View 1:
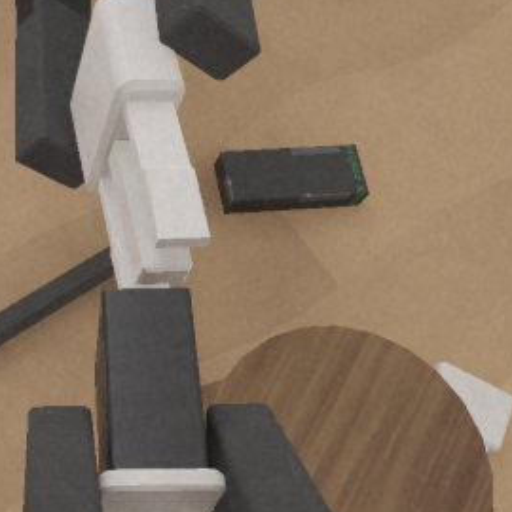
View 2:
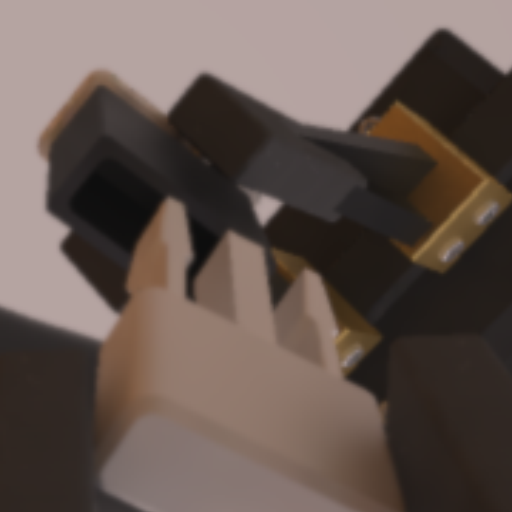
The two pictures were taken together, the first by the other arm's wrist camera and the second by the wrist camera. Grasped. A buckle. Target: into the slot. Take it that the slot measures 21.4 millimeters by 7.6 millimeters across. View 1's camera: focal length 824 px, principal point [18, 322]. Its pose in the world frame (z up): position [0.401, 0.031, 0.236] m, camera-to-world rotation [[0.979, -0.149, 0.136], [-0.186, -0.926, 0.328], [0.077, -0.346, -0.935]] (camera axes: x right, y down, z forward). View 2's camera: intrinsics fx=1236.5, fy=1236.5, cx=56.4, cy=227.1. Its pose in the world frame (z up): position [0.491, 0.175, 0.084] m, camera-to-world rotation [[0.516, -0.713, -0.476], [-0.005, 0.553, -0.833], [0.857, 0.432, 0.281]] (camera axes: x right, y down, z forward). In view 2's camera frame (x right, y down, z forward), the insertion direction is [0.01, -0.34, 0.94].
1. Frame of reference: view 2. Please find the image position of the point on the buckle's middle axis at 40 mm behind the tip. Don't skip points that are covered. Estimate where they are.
[249, 501]
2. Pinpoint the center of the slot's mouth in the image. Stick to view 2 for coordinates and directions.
[162, 236]
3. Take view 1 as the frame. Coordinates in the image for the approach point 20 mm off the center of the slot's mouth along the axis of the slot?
[129, 213]
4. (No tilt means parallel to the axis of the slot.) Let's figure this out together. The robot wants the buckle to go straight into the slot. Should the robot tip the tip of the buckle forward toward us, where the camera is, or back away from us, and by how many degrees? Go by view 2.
Back away from us, 5 degrees.
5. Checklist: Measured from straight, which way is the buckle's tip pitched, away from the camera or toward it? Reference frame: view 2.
The tip is pitched 5° toward the camera.
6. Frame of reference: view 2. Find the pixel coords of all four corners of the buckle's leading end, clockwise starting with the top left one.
[167, 196], [321, 276], [286, 325], [135, 247]
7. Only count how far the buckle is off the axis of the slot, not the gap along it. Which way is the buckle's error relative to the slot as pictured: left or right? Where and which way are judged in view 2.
Right
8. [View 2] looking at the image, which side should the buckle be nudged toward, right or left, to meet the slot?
left
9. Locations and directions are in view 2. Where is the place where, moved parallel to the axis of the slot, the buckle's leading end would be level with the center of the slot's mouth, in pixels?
[222, 244]
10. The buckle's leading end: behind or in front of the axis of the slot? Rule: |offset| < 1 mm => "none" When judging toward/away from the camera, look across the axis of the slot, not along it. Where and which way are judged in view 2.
behind
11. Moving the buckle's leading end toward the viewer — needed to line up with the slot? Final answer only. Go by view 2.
yes
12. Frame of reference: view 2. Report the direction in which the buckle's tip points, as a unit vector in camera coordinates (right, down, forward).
[0.08, -0.43, 0.90]
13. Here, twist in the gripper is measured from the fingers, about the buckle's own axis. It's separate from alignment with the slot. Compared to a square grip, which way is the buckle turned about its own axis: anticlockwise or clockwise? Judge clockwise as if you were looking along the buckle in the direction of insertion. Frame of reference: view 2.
clockwise
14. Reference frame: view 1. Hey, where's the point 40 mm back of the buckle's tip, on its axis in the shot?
[112, 57]
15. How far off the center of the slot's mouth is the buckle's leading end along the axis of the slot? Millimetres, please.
5.4 mm
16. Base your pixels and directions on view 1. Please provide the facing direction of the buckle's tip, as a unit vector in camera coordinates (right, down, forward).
[0.12, 0.88, -0.46]
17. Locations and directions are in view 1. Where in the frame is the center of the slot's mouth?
[138, 334]
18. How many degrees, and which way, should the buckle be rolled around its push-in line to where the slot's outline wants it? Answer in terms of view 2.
10° clockwise.
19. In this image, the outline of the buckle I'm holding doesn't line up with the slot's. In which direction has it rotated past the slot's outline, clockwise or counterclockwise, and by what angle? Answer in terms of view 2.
Counterclockwise, 10°.
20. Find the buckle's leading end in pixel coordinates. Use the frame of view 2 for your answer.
[228, 262]
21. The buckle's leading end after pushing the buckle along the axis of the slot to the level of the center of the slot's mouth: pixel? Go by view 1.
[167, 313]
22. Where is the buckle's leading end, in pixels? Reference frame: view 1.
[164, 277]
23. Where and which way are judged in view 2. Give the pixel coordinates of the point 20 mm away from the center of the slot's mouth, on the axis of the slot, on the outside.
[176, 310]
